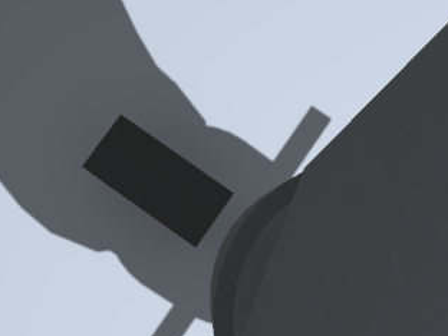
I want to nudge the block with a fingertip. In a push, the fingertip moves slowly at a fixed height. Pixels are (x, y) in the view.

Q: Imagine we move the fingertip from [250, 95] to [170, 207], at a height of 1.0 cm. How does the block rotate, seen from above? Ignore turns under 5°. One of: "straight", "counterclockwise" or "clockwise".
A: clockwise
